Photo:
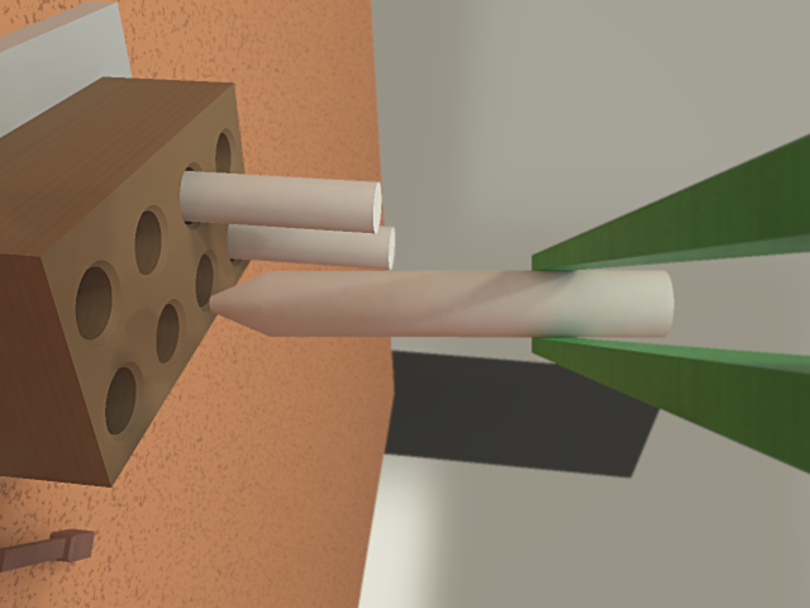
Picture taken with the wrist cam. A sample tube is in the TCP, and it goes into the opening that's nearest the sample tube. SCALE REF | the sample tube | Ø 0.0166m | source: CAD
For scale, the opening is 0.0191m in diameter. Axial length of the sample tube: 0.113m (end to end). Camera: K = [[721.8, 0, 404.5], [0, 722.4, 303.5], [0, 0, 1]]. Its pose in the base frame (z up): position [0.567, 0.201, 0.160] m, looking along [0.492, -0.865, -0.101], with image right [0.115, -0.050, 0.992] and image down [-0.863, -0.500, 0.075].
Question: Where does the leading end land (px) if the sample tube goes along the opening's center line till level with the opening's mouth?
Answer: (100, 295)

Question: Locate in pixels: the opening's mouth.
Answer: (99, 303)

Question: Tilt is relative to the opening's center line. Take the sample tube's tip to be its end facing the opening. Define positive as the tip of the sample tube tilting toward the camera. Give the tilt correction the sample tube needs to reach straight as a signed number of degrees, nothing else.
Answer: -3

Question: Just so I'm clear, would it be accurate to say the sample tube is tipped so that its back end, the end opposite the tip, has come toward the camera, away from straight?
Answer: No

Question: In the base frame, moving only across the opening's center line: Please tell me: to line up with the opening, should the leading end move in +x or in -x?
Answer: -x

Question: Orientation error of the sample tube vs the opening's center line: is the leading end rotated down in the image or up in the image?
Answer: Down

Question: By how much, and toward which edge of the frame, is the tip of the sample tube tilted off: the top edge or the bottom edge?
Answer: 4° toward the bottom edge

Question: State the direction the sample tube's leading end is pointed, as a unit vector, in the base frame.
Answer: [-0.09, 0.01, -1.00]

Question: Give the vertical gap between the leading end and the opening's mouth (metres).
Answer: 0.030 m

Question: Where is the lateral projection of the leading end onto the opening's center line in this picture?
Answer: (211, 312)

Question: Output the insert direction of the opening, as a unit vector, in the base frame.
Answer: [0.00, 0.00, -1.00]

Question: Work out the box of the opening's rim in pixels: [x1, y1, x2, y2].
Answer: [79, 267, 118, 340]

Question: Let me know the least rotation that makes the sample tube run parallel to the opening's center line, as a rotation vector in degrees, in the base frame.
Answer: [-1, -5, 0]

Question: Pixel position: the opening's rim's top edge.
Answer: (103, 267)

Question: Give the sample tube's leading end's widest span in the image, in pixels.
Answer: 16 px

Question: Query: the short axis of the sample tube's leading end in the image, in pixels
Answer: 5 px
